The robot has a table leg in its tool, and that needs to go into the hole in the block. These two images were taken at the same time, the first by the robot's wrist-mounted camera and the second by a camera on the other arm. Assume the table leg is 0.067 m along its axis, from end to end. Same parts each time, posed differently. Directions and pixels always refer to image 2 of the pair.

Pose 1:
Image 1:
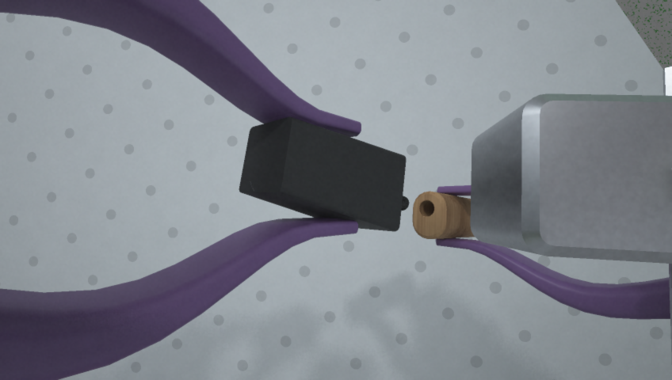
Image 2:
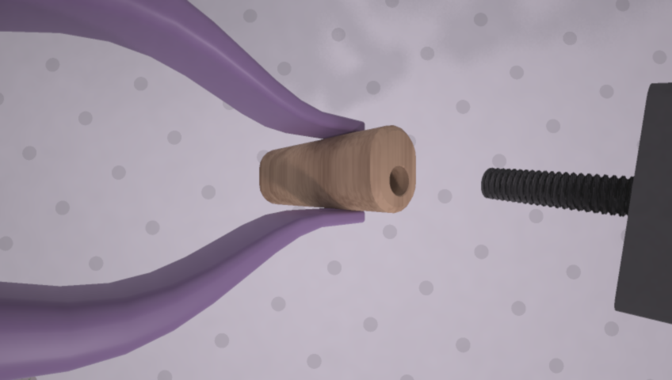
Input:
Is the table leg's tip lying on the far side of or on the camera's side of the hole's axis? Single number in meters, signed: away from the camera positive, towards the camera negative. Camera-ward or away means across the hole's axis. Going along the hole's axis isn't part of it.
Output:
-0.0012
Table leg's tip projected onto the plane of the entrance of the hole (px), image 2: x=396, y=184

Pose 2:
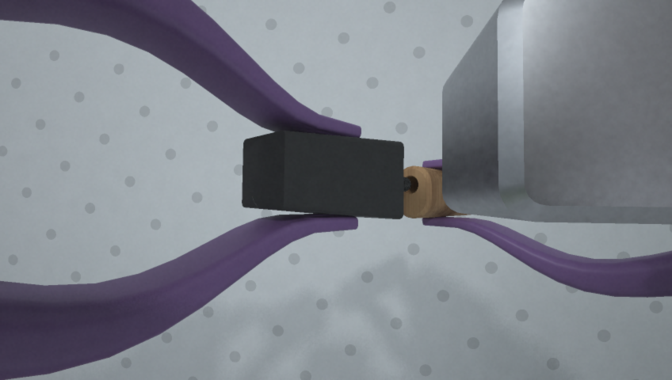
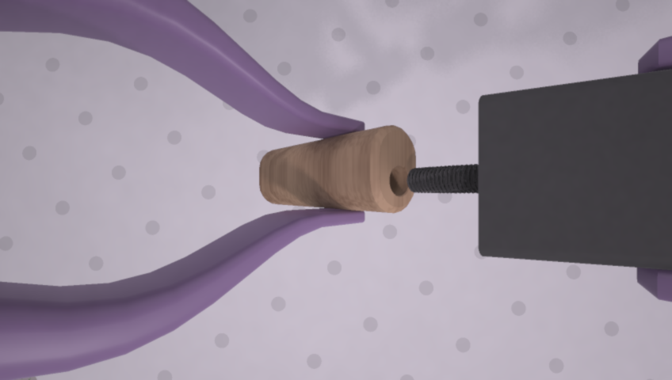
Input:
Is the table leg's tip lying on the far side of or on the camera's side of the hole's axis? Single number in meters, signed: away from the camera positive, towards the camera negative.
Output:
0.0000
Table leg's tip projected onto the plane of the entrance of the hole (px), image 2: x=400, y=180

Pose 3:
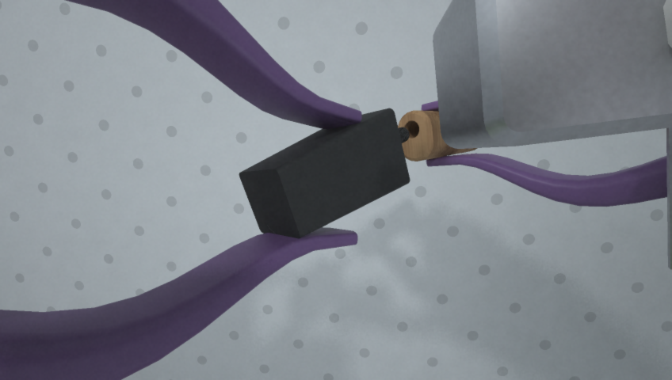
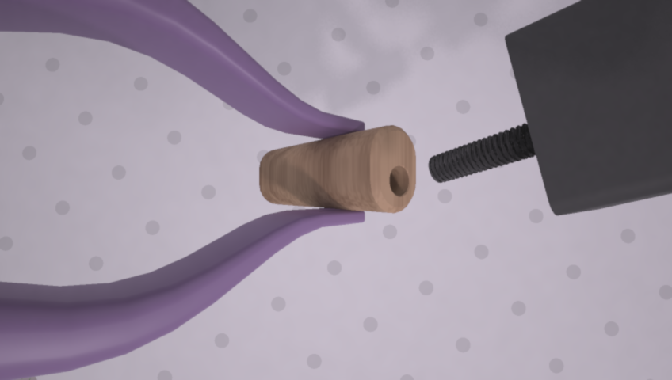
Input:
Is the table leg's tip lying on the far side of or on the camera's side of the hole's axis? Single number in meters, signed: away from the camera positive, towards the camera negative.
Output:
-0.0033
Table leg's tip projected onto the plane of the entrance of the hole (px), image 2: x=390, y=172
